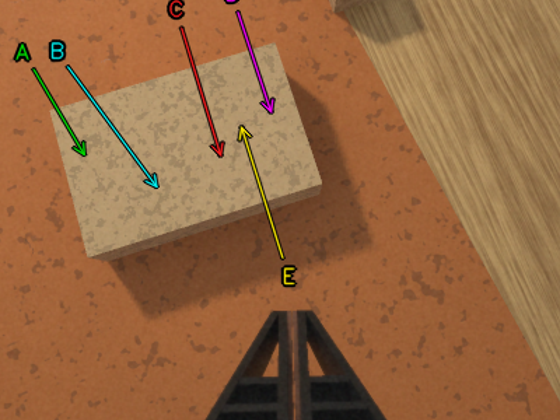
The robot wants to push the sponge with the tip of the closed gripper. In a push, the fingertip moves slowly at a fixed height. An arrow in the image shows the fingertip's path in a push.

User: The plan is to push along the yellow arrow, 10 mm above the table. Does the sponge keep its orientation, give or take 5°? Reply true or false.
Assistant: false
